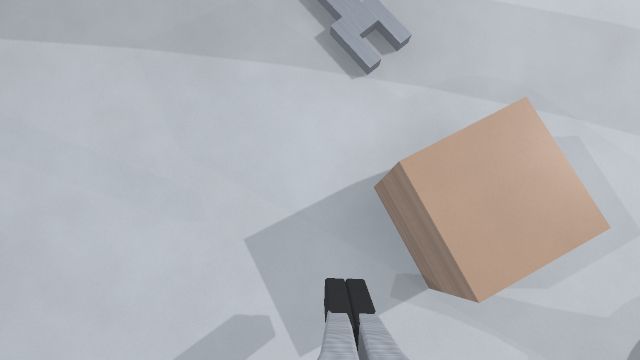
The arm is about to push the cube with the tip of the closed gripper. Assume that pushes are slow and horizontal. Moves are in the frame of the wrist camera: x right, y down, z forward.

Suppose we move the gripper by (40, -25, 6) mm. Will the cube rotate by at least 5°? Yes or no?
No

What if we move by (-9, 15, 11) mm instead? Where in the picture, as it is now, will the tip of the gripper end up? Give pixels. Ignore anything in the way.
(321, 321)

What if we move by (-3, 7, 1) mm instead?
(337, 310)

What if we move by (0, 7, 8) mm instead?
(343, 303)
